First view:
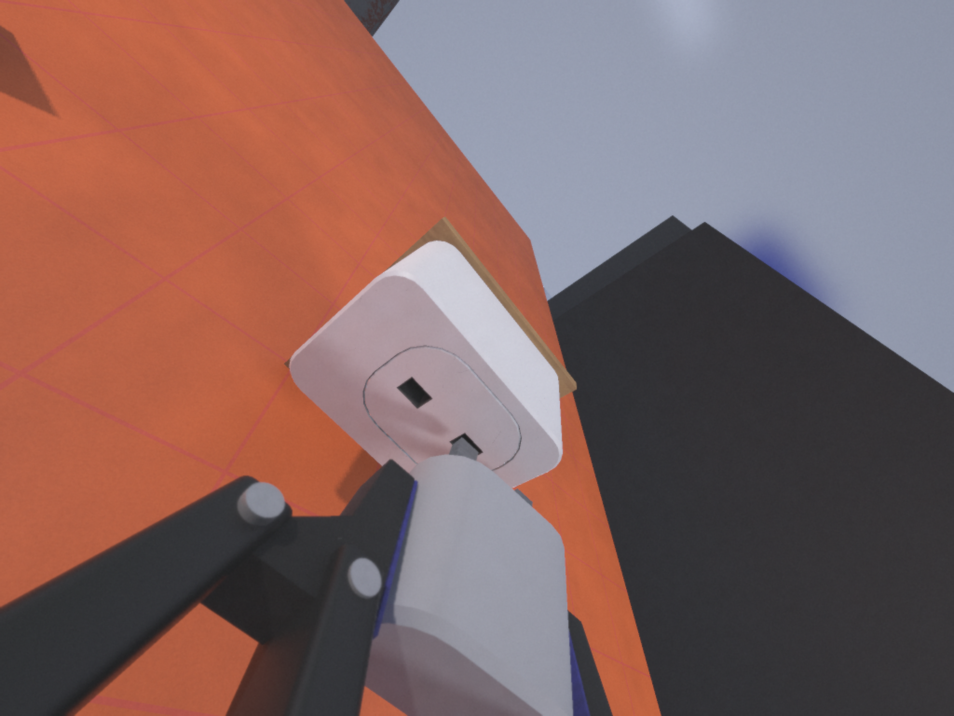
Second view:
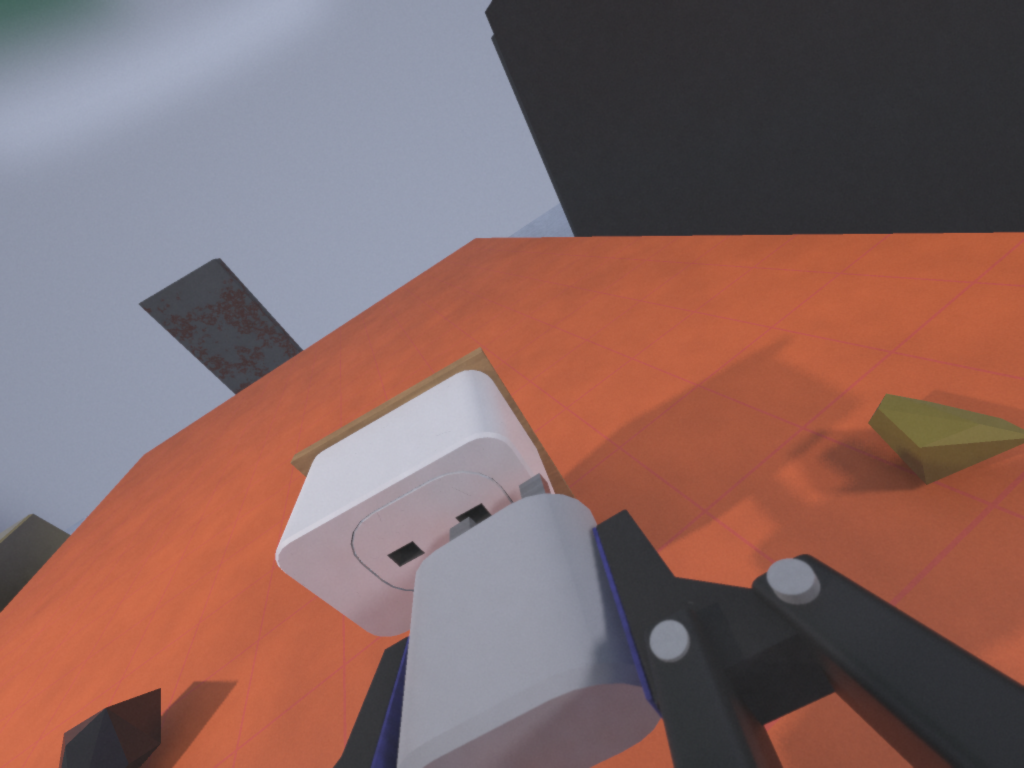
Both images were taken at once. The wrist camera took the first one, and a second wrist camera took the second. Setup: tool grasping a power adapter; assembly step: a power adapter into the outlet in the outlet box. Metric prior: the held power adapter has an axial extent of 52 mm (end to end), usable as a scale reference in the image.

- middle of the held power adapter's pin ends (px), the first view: [493, 472]
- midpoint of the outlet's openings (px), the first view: [441, 420]
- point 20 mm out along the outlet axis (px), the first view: [420, 473]
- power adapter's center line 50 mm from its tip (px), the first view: [453, 689]
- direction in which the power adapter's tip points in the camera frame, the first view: [0.17, -0.41, 0.90]
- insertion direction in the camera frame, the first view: [0.16, -0.46, 0.87]
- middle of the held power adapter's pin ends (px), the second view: [497, 504]
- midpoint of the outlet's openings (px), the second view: [439, 535]
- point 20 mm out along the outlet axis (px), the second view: [442, 602]
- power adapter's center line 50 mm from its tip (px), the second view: [531, 742]
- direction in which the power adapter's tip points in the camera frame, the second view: [-0.13, -0.44, 0.89]
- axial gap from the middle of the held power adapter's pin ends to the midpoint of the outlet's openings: 4.2 mm
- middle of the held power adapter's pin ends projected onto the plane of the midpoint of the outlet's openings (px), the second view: [495, 493]
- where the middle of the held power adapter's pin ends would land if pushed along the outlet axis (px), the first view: [495, 462]

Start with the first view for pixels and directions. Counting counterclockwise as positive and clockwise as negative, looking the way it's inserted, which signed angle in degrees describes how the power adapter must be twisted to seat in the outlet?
-6°

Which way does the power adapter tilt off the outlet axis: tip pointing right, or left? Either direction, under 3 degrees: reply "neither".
neither

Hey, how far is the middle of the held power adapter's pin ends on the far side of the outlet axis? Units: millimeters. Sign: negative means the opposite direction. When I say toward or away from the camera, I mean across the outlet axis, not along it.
9.3

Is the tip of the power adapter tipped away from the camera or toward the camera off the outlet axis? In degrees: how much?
away, 3 degrees

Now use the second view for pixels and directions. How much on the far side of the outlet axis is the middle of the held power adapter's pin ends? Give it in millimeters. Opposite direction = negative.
-11.9
